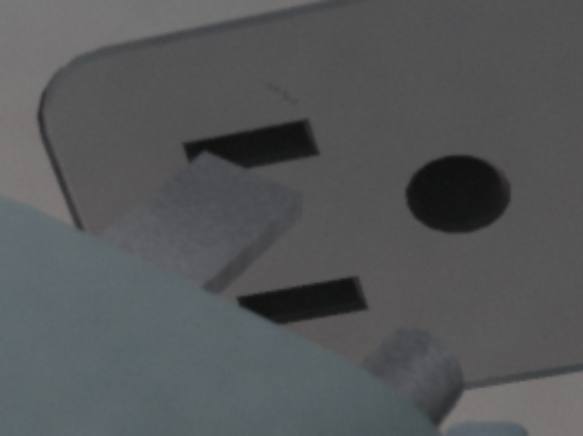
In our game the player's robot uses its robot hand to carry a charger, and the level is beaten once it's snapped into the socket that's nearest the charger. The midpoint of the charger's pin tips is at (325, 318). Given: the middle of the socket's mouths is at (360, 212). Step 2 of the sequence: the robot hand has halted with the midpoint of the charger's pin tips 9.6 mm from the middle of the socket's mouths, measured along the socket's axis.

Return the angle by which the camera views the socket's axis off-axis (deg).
44 degrees
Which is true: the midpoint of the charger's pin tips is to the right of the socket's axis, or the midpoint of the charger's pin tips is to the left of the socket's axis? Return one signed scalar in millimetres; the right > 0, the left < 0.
-2.9
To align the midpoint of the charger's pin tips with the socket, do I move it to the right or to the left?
right
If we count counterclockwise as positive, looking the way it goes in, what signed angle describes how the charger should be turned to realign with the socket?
18°
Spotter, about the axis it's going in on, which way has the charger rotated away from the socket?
Clockwise
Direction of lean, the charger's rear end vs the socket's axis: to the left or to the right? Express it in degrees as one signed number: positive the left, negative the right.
30
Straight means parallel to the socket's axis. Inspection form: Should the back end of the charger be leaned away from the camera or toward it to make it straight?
The back end should be leaned 19° away from the camera.
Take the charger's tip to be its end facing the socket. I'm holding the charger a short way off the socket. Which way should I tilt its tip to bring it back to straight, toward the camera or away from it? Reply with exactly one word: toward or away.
toward
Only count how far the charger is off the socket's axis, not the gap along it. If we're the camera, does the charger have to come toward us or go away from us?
away from us
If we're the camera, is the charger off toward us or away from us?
toward us
